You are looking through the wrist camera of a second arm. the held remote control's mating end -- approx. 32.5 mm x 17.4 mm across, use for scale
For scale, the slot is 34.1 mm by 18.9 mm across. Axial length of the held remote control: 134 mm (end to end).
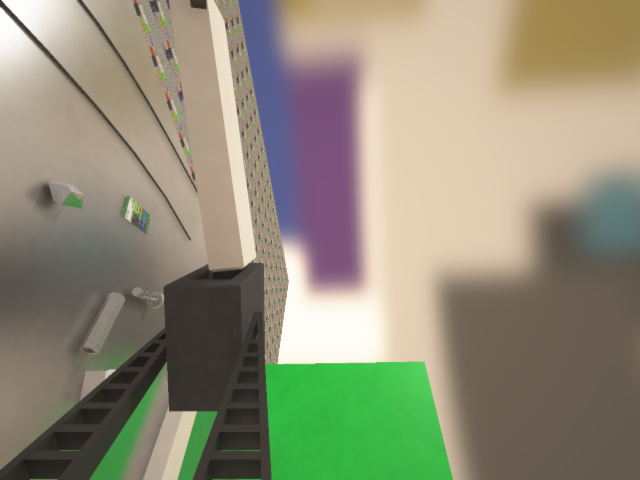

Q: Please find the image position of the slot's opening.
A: [221, 272]

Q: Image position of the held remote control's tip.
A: [235, 265]

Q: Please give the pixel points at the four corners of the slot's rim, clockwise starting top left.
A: [191, 279], [213, 266], [245, 266], [230, 279]

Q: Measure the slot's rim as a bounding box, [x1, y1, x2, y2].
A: [191, 266, 245, 279]

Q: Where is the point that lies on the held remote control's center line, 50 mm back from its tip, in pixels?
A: [221, 172]

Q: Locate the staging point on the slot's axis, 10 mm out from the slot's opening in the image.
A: [220, 254]

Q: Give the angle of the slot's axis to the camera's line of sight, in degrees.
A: 79.4 degrees

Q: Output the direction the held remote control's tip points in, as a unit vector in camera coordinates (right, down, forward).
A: [0.12, 0.99, 0.09]

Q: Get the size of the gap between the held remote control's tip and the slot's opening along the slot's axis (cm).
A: 0.4 cm

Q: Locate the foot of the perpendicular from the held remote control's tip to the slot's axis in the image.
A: [221, 265]

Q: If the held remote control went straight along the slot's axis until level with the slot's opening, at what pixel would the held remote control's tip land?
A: [235, 272]

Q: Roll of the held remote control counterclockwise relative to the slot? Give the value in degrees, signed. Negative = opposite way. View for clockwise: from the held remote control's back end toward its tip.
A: 0.3

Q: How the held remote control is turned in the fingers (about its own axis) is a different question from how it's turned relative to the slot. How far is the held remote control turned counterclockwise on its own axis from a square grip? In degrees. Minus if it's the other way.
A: -15.2

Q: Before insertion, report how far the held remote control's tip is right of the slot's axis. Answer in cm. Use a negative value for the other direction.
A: 0.7

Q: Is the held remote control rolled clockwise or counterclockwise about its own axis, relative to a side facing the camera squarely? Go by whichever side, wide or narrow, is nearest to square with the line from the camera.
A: Clockwise

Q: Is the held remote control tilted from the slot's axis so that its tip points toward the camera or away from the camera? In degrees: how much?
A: Toward, 1.9 degrees

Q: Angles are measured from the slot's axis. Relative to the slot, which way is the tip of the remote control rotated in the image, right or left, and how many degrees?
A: Right, 6.3 degrees

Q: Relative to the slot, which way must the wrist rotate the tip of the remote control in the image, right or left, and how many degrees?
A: Left, 6.3 degrees
